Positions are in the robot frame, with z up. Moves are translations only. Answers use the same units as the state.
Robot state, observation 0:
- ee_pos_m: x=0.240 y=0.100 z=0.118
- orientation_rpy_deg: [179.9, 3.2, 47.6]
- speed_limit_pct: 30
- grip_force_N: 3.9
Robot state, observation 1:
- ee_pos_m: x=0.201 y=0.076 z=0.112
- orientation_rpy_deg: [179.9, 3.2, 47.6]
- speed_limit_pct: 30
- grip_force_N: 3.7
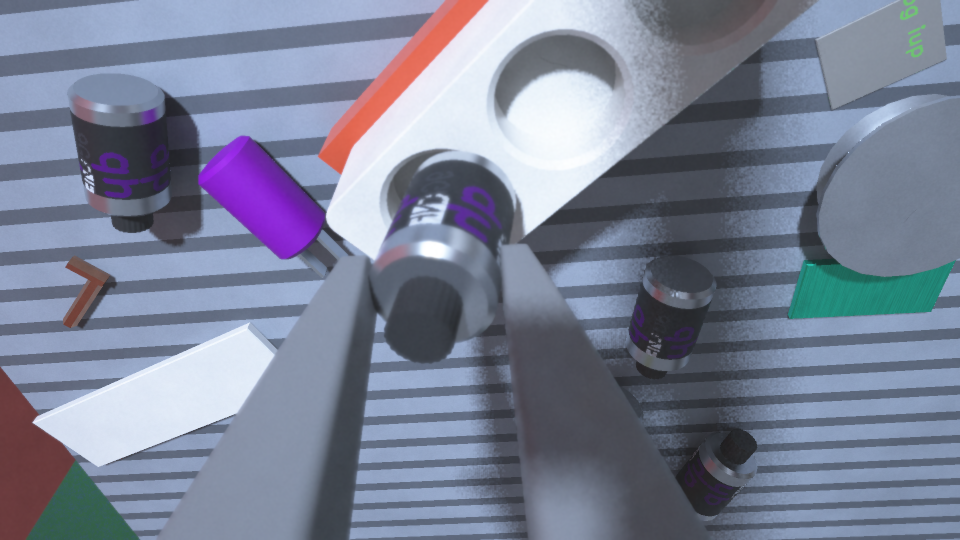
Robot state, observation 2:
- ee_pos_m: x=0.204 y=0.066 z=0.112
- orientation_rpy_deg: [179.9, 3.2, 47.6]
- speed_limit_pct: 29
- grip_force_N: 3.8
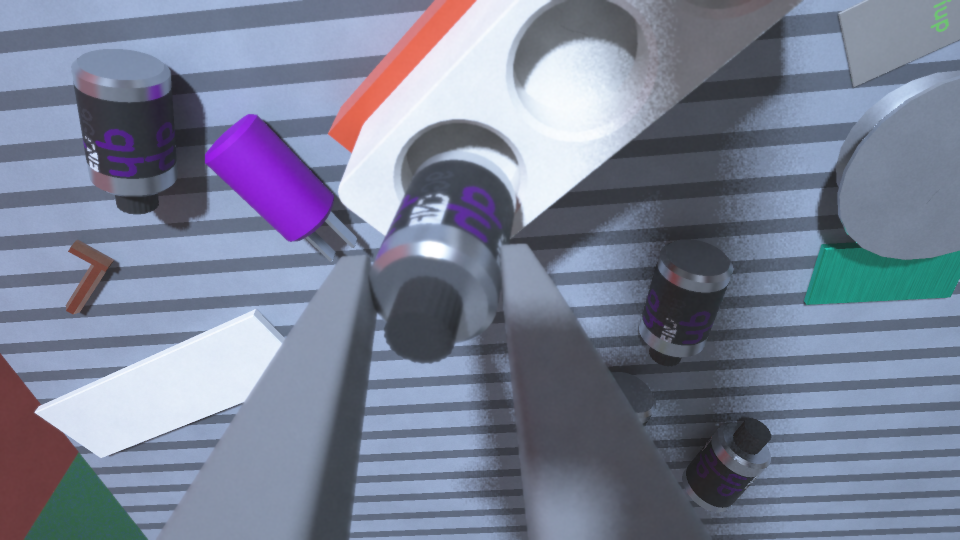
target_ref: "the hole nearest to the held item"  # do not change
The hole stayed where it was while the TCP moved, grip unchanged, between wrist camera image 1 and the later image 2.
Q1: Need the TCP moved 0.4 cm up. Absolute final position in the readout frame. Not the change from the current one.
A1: x=0.204 y=0.066 z=0.116
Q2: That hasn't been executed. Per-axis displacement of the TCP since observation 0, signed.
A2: x=-0.036 y=-0.034 z=-0.006
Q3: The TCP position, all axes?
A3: x=0.204 y=0.066 z=0.112
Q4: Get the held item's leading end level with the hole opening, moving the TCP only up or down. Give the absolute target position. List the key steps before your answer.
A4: Now at x=0.204 y=0.066 z=0.112
Move by x=0.000 y=0.000 z=-0.008
x: 0.204 + 0.000 = 0.204
y: 0.066 + 0.000 = 0.066
z: 0.112 - 0.008 = 0.104
Final answer: x=0.204 y=0.066 z=0.104
